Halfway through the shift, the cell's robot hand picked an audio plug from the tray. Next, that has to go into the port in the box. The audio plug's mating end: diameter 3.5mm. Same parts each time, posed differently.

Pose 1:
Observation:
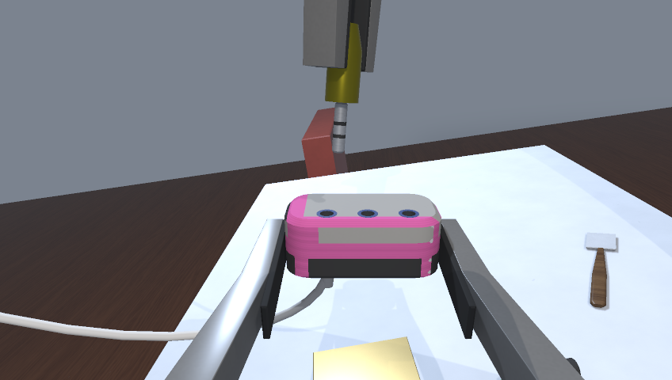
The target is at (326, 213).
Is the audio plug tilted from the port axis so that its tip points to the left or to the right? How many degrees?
left, 4°

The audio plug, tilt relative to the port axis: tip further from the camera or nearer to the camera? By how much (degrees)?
nearer, 8°

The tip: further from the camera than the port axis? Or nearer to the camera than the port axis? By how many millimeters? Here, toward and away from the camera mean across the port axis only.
further, 5.0 mm

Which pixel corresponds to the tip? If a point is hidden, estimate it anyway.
(338, 152)

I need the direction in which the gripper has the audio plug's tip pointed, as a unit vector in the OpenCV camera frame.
[-0.07, 0.97, 0.21]

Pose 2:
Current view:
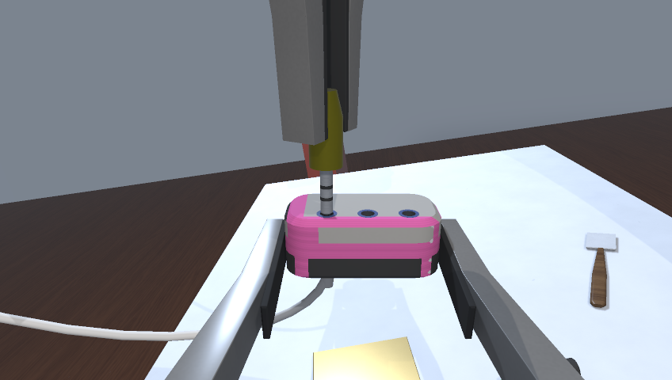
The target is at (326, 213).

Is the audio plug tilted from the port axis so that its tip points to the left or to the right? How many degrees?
0°

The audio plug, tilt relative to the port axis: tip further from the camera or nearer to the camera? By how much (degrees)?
0°

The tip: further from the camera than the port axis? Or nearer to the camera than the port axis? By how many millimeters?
0.0 mm

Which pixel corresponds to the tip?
(326, 213)

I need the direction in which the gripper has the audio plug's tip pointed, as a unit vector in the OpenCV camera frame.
[0.00, 0.94, 0.34]

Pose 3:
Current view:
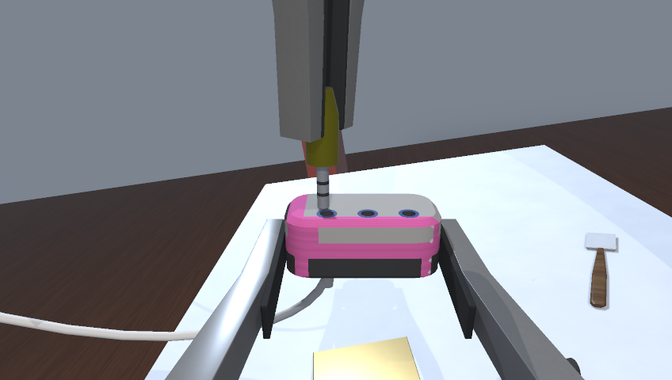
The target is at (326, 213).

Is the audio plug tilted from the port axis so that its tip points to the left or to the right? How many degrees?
0°

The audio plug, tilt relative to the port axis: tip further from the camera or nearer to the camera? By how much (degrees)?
0°

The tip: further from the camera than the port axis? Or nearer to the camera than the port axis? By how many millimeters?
further, 3.7 mm

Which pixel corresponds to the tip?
(323, 208)

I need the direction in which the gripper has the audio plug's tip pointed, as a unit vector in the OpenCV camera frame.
[0.00, 0.94, 0.35]

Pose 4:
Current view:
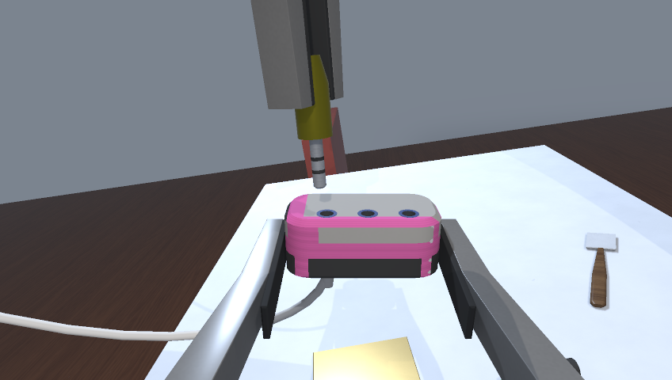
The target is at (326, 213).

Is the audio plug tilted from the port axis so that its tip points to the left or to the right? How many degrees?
right, 4°

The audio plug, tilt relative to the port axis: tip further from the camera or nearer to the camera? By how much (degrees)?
nearer, 3°

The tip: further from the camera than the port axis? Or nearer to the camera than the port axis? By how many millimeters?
nearer, 2.5 mm

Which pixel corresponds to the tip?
(320, 187)

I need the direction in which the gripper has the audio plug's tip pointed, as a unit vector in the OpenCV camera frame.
[0.08, 0.96, 0.29]

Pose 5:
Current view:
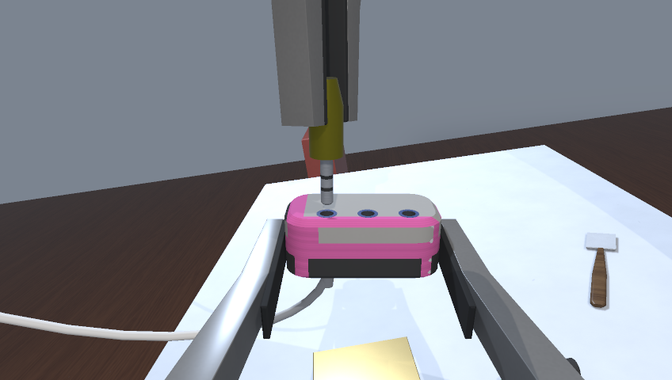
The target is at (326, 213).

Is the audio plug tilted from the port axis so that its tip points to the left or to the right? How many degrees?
0°

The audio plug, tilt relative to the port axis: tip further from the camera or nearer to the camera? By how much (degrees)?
0°

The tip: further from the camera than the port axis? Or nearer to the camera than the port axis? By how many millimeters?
nearer, 0.1 mm

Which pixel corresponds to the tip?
(327, 203)

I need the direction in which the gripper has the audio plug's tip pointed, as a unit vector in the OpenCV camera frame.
[0.00, 0.94, 0.34]

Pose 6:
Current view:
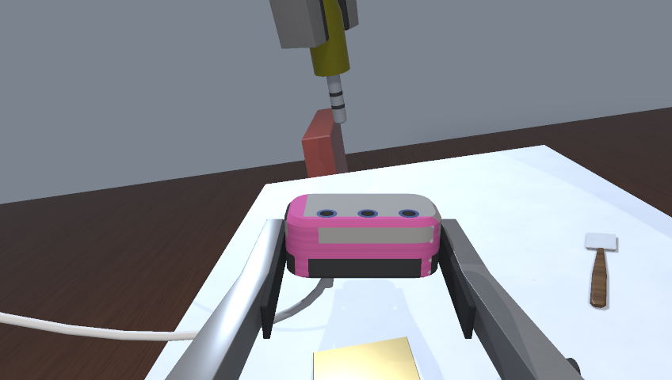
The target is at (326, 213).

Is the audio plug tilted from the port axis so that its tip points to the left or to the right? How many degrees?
right, 9°

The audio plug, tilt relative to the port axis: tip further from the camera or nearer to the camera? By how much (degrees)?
further, 9°

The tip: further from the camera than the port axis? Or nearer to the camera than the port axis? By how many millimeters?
further, 2.6 mm

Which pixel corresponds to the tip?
(340, 122)

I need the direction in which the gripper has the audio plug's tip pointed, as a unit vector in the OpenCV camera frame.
[0.15, 0.86, 0.48]

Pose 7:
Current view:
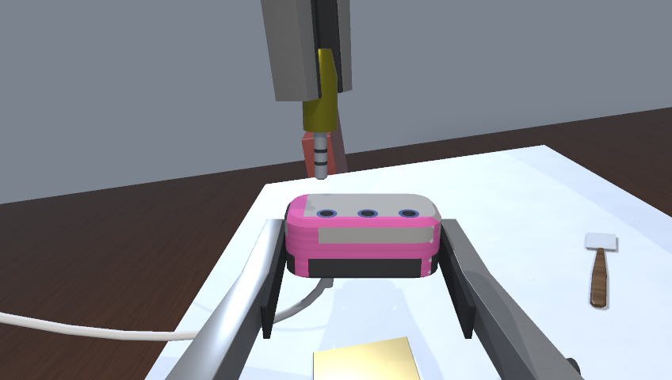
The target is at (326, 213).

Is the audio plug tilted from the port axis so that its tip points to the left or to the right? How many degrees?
0°

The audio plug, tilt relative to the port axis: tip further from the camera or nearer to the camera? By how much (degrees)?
nearer, 1°

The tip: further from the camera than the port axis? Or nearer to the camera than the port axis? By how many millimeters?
further, 1.0 mm

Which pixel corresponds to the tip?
(321, 178)

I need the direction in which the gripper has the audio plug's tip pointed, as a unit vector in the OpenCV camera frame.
[0.00, 0.94, 0.33]

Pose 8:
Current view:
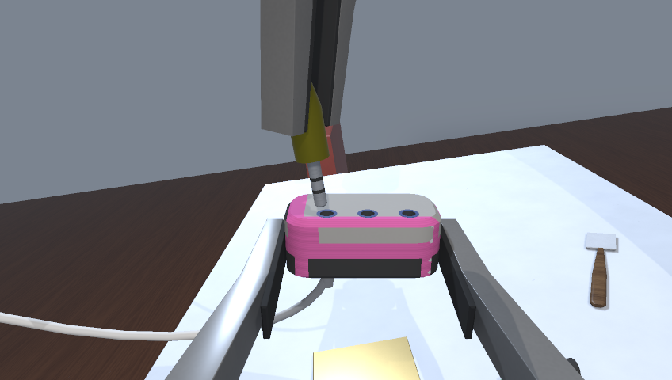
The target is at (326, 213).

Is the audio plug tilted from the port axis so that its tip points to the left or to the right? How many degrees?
right, 9°

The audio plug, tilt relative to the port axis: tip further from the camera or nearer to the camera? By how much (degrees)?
0°

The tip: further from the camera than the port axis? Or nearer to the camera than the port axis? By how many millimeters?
nearer, 1.3 mm

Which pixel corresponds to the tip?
(321, 205)

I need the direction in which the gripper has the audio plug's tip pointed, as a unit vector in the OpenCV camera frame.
[0.15, 0.93, 0.34]
